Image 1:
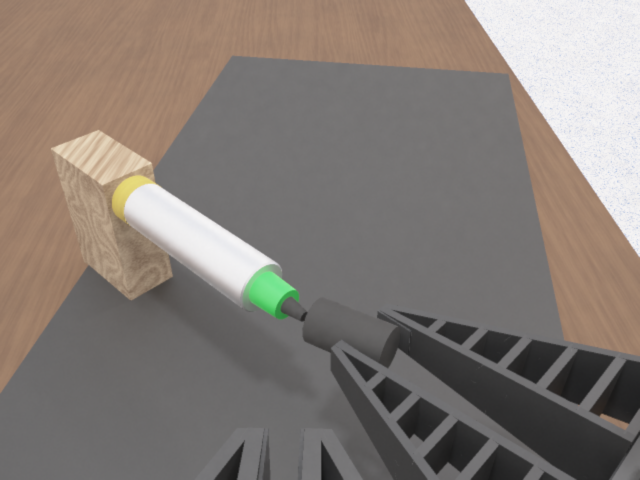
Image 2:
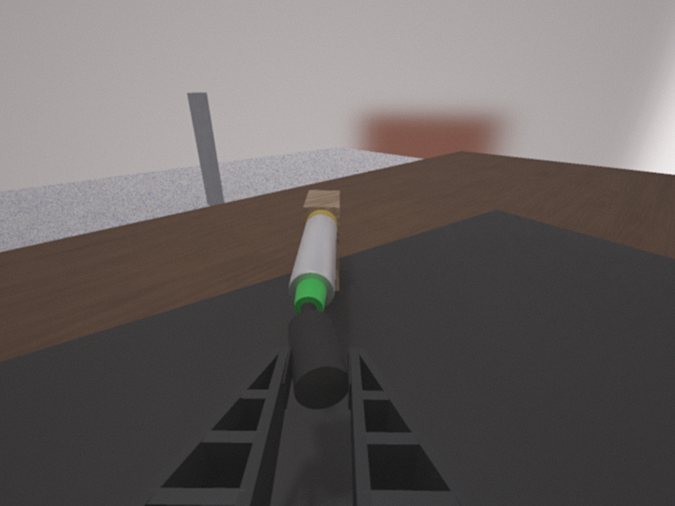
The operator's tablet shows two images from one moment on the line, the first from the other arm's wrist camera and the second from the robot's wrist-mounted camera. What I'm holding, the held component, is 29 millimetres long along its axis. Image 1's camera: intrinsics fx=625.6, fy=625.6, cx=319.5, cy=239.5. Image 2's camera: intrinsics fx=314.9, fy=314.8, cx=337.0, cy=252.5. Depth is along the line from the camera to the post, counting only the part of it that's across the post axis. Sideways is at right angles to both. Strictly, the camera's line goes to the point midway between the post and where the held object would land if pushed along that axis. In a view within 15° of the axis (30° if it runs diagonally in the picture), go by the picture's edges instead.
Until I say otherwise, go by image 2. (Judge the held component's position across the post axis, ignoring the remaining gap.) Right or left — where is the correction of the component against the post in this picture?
Left
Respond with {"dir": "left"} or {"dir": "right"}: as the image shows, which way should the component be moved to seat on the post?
{"dir": "left"}
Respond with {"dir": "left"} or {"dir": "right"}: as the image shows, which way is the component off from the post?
{"dir": "right"}
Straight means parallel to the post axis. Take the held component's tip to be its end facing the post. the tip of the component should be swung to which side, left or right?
right
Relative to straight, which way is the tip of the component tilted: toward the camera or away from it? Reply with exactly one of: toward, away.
away
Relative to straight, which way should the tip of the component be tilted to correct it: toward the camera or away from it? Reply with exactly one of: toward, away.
toward
